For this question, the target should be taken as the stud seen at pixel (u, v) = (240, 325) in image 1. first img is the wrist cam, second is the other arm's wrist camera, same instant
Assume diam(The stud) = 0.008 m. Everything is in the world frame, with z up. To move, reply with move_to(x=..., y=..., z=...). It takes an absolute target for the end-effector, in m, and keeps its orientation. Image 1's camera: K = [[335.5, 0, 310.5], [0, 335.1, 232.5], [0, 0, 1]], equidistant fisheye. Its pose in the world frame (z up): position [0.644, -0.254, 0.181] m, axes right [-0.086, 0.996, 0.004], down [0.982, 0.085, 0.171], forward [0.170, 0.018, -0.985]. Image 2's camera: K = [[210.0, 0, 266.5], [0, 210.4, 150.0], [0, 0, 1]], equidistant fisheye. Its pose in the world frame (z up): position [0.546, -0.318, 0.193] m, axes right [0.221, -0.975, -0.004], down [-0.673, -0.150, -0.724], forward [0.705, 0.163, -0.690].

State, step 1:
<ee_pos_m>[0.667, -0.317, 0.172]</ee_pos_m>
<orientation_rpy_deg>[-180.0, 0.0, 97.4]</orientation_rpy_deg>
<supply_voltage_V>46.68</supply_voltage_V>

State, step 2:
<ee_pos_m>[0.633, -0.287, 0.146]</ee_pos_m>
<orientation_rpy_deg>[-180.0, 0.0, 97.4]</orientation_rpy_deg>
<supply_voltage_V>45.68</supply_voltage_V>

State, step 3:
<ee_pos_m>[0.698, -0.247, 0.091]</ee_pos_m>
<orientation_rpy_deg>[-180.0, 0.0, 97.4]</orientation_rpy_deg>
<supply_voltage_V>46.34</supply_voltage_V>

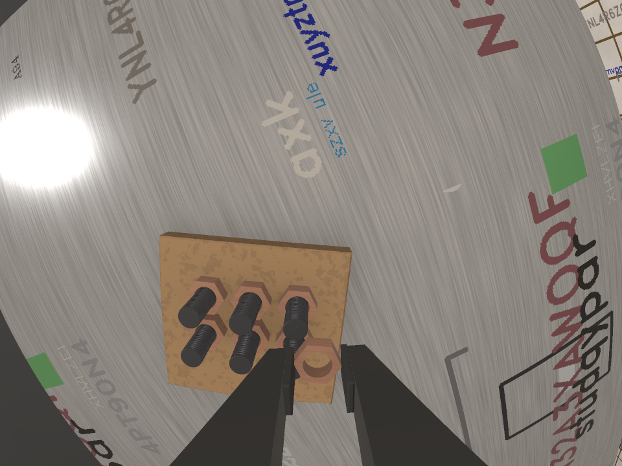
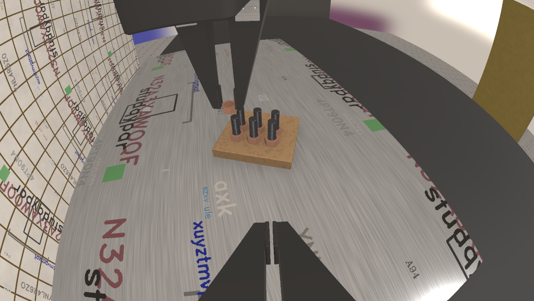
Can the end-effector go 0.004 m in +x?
move_to(x=0.702, y=-0.247, z=0.091)
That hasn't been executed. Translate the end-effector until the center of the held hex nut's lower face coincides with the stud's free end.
move_to(x=0.690, y=-0.272, z=0.090)
